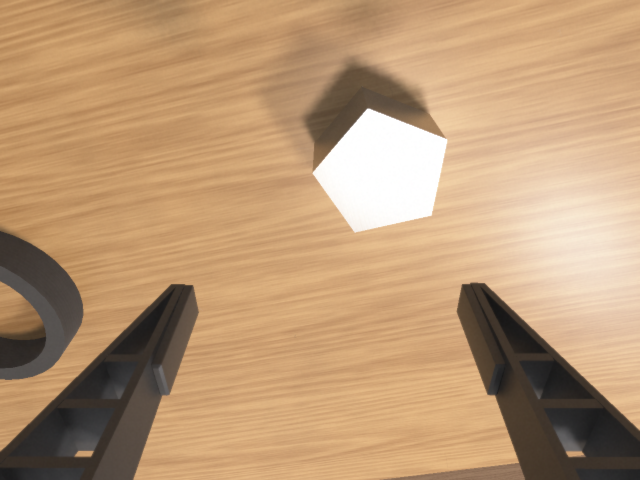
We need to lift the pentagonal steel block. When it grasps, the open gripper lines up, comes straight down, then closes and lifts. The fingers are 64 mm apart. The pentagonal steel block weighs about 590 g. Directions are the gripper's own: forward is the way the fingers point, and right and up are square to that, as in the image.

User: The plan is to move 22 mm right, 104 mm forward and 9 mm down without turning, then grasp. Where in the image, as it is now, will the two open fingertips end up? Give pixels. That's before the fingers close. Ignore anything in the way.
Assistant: (303, 165) and (445, 164)

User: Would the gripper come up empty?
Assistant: No.

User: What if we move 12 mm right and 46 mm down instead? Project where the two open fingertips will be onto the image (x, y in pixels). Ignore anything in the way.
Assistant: (261, 418) and (476, 418)

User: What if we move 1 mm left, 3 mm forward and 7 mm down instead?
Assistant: (199, 312) and (447, 311)
